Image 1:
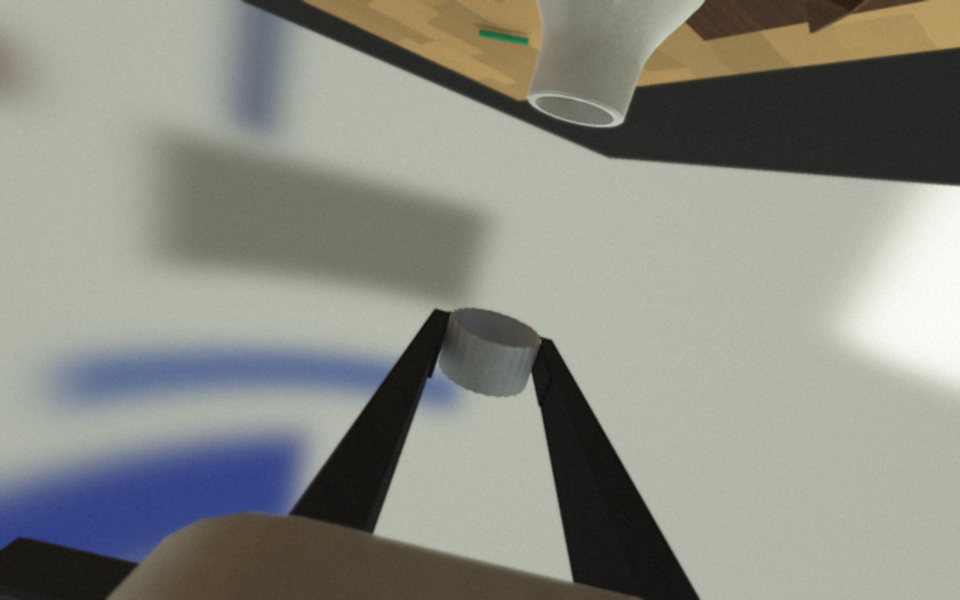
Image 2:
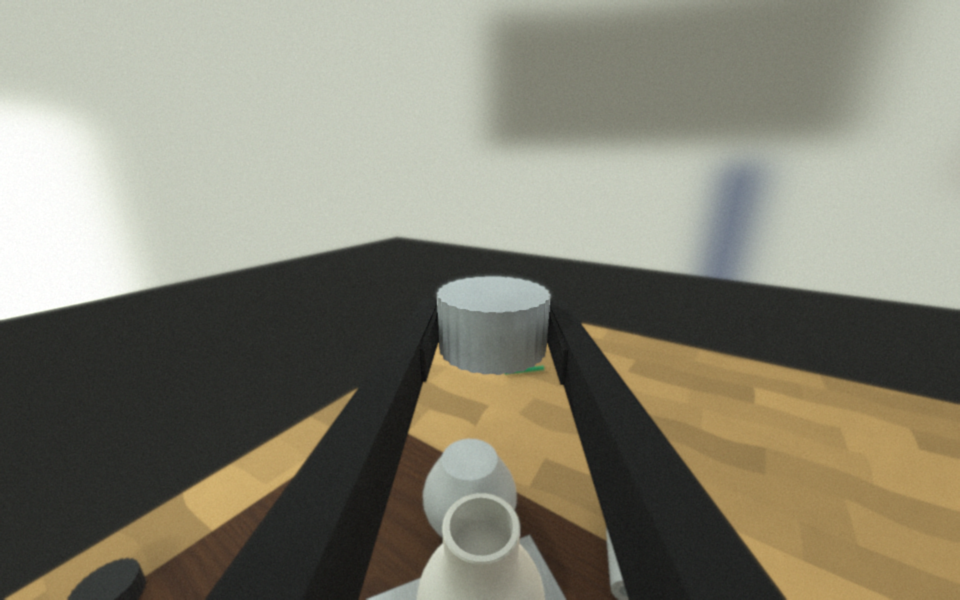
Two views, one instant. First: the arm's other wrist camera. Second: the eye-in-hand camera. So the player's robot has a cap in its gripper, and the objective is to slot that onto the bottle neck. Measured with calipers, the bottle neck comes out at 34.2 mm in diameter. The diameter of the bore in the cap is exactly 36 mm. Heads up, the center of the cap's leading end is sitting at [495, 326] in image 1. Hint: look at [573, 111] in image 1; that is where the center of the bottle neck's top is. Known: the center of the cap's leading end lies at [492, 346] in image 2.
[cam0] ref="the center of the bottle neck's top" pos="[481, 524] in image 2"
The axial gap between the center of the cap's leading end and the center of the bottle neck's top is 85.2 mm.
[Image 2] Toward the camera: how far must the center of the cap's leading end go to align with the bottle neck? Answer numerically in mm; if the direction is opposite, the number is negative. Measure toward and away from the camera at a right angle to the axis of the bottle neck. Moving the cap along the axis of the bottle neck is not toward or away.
4

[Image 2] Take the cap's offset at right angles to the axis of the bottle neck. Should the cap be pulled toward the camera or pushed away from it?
pulled

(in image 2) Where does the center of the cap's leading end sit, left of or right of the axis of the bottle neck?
Right

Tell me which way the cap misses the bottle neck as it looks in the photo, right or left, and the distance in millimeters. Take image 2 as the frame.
Right, 4 millimeters
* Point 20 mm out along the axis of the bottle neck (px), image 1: [555, 170]
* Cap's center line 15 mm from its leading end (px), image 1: [486, 357]
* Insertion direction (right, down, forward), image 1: [0.26, -0.92, -0.28]
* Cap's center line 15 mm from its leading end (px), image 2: [493, 309]
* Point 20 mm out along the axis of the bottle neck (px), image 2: [481, 489]
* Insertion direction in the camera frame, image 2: [0.00, 0.94, 0.34]
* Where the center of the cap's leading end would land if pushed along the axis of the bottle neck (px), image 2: [490, 515]
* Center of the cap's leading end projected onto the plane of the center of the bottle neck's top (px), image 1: [560, 111]
